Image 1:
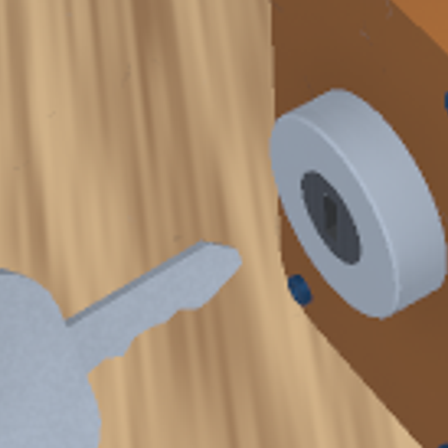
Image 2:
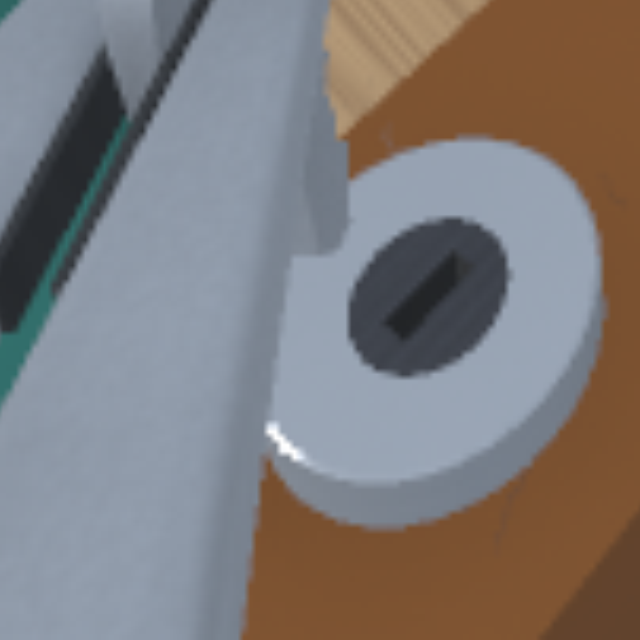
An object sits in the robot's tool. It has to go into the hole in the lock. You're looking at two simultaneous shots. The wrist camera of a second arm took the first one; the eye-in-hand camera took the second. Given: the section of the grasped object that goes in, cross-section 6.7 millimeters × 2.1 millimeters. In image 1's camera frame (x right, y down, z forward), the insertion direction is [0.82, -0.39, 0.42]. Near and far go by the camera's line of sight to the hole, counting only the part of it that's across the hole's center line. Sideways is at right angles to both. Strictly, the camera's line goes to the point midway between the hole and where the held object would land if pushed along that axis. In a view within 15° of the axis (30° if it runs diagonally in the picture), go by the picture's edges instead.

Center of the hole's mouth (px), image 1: [331, 217]
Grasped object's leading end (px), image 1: [235, 254]
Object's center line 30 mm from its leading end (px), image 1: [20, 382]
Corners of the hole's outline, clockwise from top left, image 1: [324, 191], [336, 205], [337, 243], [325, 230]
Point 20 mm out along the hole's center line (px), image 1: [193, 292]
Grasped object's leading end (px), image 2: [331, 235]
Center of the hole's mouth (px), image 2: [429, 294]
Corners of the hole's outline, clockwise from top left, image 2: [453, 249], [474, 267], [403, 342], [382, 323]
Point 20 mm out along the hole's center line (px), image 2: [406, 155]
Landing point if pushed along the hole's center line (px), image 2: [352, 339]
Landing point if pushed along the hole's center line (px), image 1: [340, 197]
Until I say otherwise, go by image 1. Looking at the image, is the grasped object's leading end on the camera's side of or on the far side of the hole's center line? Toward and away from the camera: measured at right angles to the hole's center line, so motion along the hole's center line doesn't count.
Camera's side
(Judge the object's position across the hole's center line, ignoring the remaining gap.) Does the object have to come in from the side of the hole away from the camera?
No
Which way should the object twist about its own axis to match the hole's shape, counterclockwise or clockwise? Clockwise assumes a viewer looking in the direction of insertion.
Clockwise
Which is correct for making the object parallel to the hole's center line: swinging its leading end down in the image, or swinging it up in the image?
Down
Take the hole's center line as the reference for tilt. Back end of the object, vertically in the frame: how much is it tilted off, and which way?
2°, down
